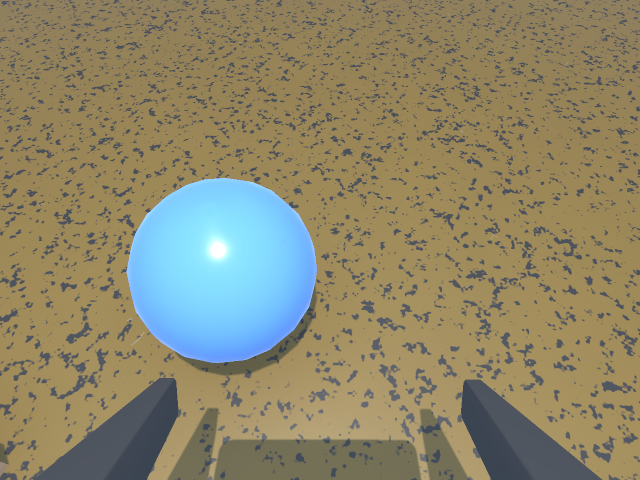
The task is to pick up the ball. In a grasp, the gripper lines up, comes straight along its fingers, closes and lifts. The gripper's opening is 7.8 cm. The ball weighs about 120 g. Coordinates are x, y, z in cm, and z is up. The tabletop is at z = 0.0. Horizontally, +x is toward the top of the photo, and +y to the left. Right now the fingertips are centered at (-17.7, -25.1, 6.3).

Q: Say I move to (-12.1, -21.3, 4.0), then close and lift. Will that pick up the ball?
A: Yes

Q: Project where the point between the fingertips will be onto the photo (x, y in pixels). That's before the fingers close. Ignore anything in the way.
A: (223, 272)
